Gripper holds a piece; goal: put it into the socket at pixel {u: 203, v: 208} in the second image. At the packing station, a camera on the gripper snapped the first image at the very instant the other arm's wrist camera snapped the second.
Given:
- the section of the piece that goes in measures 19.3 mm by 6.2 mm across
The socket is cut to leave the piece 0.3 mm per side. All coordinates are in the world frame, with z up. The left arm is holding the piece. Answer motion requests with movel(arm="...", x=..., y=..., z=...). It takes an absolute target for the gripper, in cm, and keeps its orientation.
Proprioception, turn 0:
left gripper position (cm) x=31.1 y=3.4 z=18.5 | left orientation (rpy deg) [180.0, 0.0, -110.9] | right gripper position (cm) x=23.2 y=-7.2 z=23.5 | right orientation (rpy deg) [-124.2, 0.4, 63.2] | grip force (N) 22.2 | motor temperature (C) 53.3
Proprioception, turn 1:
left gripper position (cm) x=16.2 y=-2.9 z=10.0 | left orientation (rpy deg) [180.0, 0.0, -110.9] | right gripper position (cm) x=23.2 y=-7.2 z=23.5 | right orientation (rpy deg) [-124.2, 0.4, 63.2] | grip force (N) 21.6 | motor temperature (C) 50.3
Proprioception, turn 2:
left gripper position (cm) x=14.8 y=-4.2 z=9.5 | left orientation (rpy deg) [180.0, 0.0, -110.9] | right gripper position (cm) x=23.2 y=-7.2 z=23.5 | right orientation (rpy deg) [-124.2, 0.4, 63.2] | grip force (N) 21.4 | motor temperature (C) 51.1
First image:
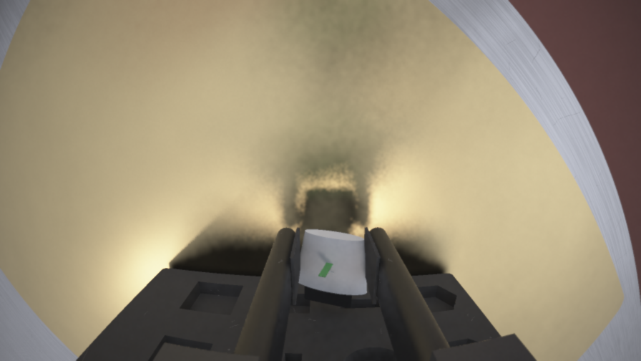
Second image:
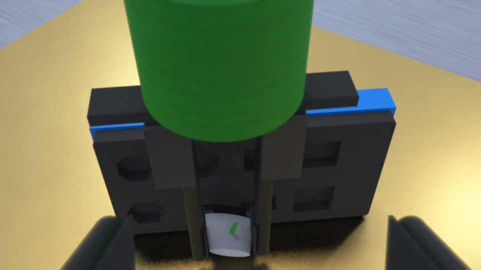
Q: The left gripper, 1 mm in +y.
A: movel(arm="left", x=14.8, y=-4.1, z=9.5)
